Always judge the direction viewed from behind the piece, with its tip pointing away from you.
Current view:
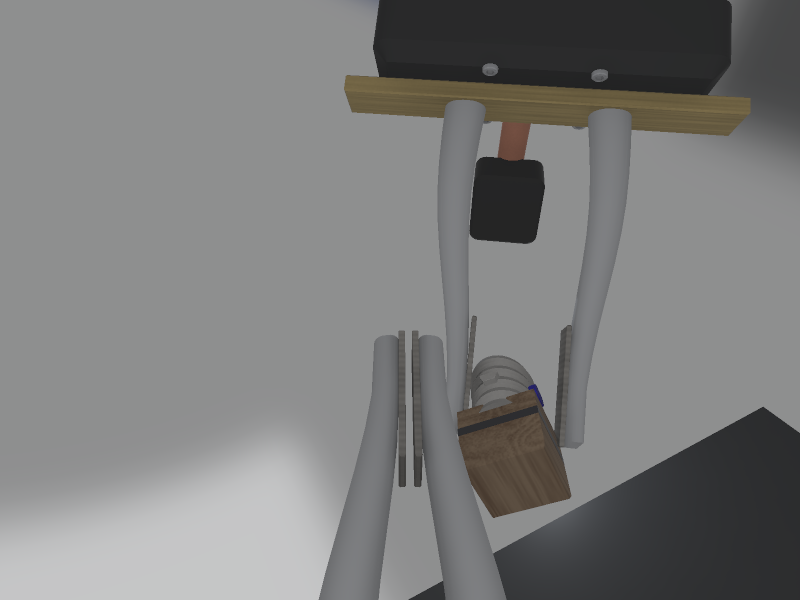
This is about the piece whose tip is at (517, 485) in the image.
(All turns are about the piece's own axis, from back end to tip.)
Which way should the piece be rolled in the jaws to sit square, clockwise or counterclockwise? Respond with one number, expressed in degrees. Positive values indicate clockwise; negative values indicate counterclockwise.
-27
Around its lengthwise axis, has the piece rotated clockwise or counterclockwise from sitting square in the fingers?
clockwise
